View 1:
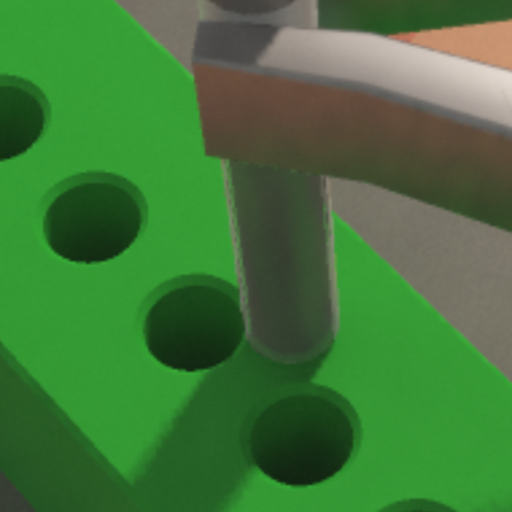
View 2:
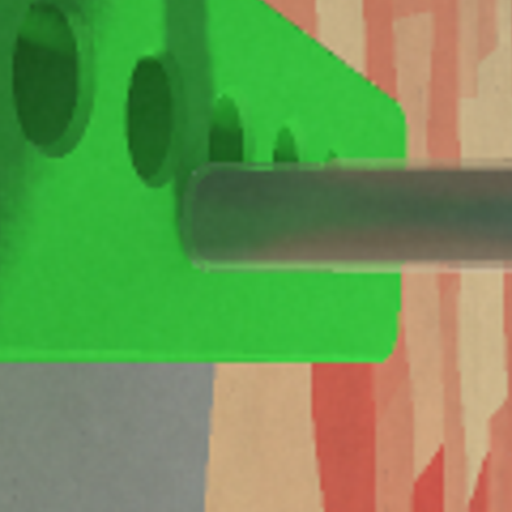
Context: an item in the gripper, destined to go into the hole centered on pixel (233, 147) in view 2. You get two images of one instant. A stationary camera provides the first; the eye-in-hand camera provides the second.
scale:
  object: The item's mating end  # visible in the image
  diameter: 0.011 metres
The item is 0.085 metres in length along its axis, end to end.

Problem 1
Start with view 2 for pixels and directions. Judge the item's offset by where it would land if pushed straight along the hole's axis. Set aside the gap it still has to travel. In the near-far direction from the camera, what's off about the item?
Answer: It's too near the camera.
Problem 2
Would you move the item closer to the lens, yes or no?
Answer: No
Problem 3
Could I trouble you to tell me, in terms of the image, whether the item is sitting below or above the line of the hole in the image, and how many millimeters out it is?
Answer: Below, 7 mm
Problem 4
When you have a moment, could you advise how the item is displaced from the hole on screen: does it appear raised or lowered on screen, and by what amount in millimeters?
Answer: Lowered, 7 mm
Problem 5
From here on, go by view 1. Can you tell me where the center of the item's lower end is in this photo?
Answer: (292, 326)
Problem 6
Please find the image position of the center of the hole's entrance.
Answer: (192, 323)
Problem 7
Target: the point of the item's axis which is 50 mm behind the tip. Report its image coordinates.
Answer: (263, 57)
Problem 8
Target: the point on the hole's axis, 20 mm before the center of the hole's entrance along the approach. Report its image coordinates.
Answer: (176, 226)
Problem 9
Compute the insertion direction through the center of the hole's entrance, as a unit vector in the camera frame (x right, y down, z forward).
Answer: [-0.02, 0.58, 0.82]
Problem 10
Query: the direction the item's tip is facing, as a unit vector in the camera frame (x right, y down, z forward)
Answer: [-0.02, 0.58, 0.82]
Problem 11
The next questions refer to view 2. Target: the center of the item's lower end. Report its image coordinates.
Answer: (199, 216)
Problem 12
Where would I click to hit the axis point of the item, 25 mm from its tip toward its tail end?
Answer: (445, 214)
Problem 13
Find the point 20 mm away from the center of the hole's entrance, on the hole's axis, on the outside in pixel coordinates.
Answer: (416, 146)
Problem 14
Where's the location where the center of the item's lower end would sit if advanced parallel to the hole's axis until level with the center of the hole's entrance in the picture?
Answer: (198, 216)
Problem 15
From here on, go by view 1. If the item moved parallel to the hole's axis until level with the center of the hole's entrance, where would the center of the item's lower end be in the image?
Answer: (292, 327)
